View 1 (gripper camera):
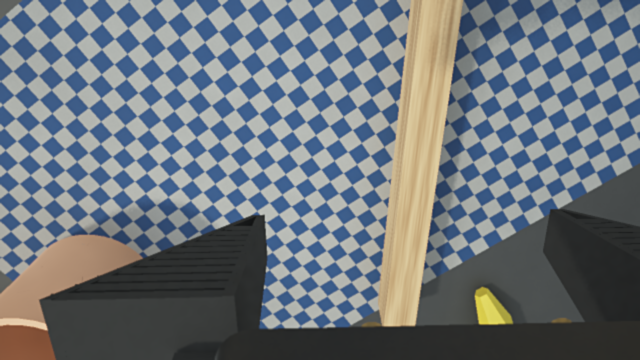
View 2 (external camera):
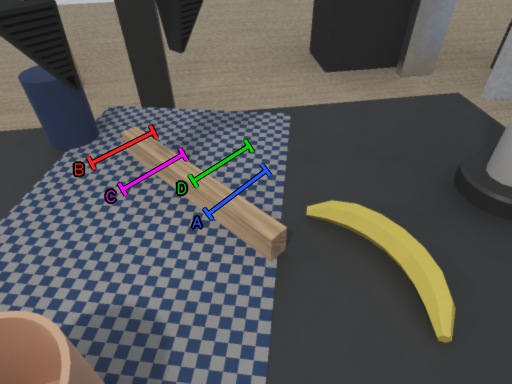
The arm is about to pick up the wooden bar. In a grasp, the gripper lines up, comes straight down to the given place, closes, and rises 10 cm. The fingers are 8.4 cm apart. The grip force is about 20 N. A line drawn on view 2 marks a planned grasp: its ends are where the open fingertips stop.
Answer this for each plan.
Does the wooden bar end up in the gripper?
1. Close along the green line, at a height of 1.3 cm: No.
